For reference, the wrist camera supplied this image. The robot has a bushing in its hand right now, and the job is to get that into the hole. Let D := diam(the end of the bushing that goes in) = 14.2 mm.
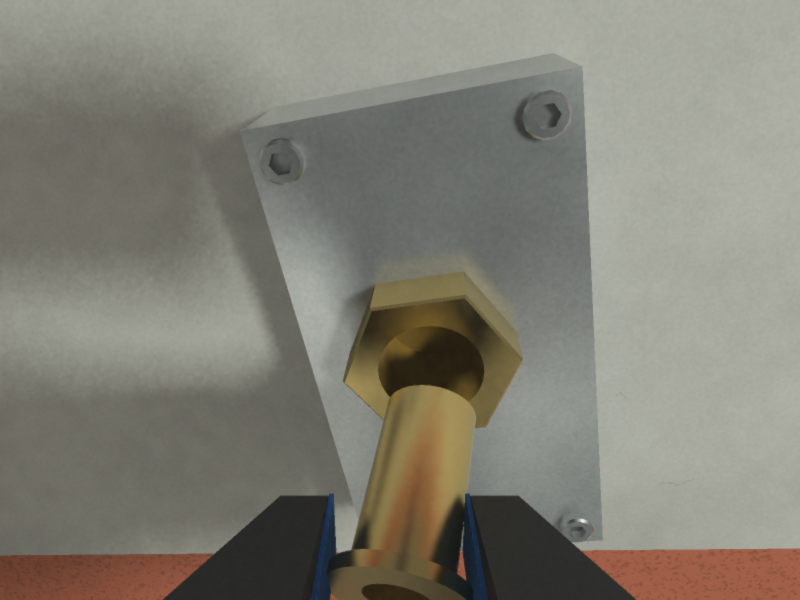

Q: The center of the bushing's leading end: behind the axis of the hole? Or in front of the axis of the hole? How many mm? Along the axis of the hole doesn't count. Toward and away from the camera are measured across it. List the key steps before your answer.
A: Tip at [431, 412], hole at [430, 372]
Gap along the axis ≈ 5.7 mm
Pushed straight in, it lands at [431, 391]
Its miss has a component of 19.3 px away from the viewer
Scale that way ≈ 4.94 px/mm
Offset = 19.3 / 4.94 = 3.9 mm
Answer: behind, 3.9 mm
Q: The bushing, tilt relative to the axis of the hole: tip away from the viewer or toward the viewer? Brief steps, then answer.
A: Tip at [431, 412]
20 mm back along its center line: [408, 535]
If it were straight, that would be at [429, 511]
The difference has a component of 31.8 px away from the viewer
At about 5.38 px/mm, that's 31.8 / 5.38 = 5.9 mm
Its tail end leans asin(5.9 / 20) = 17° that way, so its tip points toward the viewer
Answer: toward
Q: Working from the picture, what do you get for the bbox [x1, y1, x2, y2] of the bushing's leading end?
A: [388, 385, 475, 437]
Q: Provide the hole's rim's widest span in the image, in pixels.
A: 106 px
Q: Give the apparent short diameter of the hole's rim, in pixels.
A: 87 px
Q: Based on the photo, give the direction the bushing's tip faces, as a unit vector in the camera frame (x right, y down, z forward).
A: [0.19, -0.69, 0.69]
